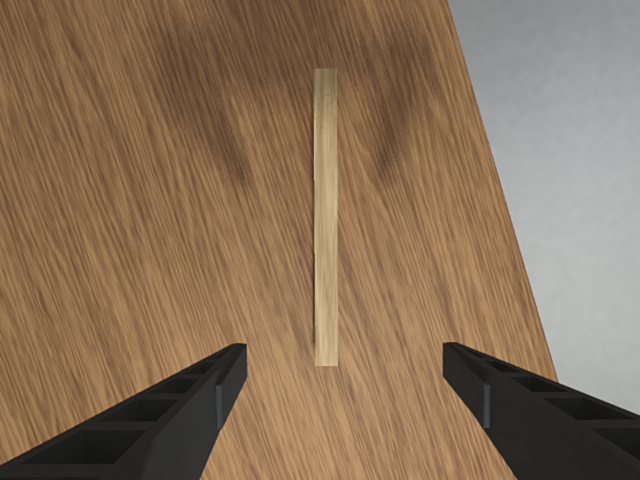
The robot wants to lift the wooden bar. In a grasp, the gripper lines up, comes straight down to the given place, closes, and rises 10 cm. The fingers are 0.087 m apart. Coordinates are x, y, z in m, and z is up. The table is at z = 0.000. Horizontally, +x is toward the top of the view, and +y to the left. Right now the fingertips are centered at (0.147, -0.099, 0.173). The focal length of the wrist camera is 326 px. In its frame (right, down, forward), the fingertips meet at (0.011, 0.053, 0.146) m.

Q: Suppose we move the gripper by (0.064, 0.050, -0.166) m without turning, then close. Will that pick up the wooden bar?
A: No

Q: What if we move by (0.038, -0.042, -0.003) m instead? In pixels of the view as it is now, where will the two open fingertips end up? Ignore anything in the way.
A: (341, 275) and (535, 274)

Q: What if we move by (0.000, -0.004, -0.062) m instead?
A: (275, 319) and (411, 318)

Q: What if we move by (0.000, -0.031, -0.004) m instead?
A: (316, 356) and (506, 356)

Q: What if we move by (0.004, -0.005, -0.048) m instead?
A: (274, 319) and (421, 318)

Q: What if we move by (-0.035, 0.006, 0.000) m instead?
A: (235, 435) and (427, 435)

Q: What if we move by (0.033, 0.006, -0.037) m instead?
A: (251, 274) and (407, 273)

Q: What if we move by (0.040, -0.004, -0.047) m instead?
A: (271, 260) and (420, 259)

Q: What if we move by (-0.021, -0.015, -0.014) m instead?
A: (284, 389) and (460, 389)
